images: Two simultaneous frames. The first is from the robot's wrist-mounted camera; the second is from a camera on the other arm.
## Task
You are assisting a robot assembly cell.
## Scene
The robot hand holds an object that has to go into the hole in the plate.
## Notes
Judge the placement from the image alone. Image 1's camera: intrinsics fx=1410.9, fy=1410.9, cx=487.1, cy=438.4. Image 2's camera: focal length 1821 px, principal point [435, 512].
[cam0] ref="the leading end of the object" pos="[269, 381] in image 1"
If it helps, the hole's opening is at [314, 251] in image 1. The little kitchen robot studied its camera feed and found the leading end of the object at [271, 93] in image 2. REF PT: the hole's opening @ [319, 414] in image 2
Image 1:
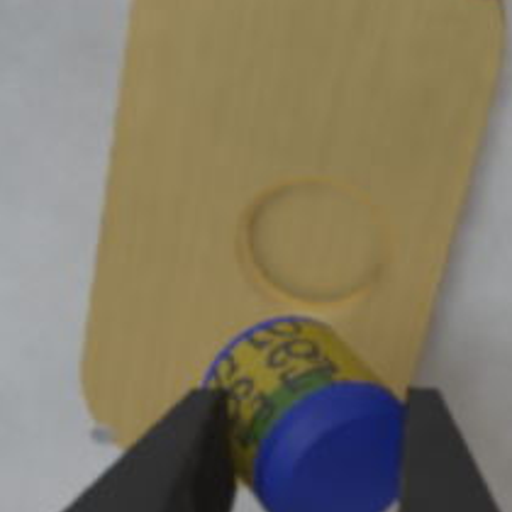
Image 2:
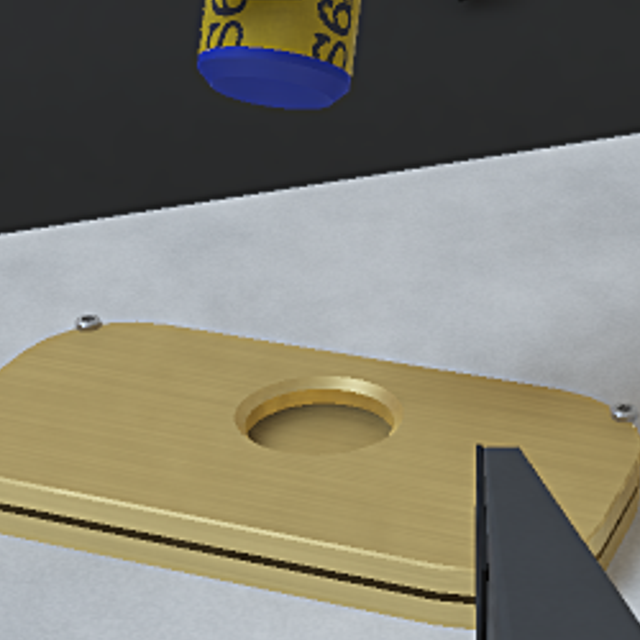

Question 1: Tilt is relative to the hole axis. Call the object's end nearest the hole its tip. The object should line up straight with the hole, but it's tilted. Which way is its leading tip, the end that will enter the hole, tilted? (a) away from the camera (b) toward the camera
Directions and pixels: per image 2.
b
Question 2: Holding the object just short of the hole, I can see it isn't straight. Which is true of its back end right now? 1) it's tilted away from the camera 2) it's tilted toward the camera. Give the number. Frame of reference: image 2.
1
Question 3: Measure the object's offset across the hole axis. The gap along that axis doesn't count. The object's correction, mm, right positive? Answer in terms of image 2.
5 mm
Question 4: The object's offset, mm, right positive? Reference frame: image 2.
-5 mm
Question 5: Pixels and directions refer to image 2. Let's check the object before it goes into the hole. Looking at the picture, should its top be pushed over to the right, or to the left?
Left
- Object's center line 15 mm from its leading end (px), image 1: [322, 442]
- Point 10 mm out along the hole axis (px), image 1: [307, 279]
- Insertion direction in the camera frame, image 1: [0.00, -0.54, 0.84]
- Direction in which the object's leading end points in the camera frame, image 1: [-0.52, -0.52, 0.67]
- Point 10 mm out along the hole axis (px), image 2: [316, 353]
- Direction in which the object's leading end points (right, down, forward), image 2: [-0.12, 0.99, -0.01]
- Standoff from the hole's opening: 0.049 m
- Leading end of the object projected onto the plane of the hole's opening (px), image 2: [287, 413]
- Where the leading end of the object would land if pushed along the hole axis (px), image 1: [310, 223]
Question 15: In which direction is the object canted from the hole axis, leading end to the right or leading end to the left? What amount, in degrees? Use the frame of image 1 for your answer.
32 degrees left
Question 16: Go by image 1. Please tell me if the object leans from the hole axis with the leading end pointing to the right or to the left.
Left
